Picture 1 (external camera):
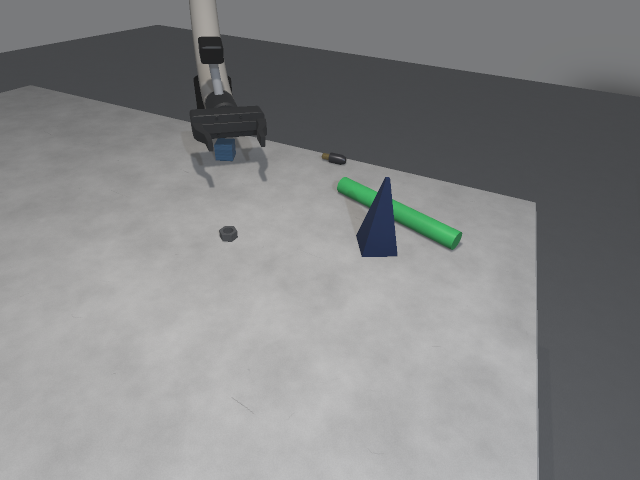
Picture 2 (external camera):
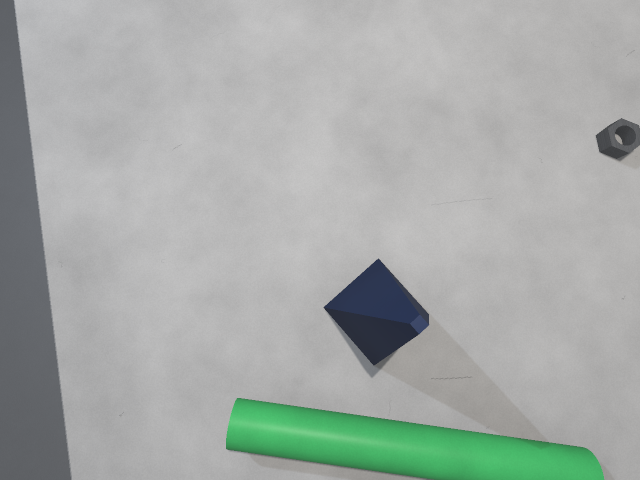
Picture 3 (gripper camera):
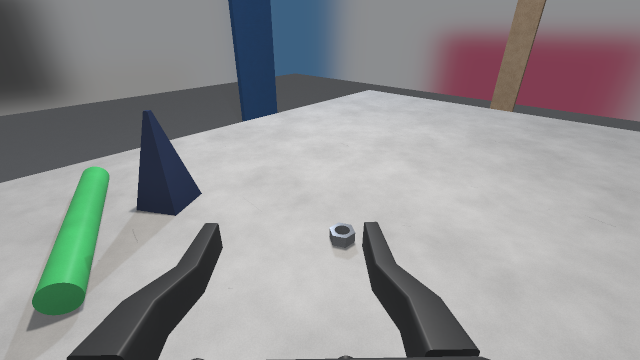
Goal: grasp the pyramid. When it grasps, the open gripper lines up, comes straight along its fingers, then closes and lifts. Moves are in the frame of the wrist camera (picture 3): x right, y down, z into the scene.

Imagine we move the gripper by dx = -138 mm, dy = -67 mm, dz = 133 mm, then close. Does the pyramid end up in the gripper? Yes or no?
No

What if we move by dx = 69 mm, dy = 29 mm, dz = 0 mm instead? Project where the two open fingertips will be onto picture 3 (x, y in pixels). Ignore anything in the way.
(376, 301) and (517, 299)

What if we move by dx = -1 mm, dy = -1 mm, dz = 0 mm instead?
(217, 233) and (359, 232)
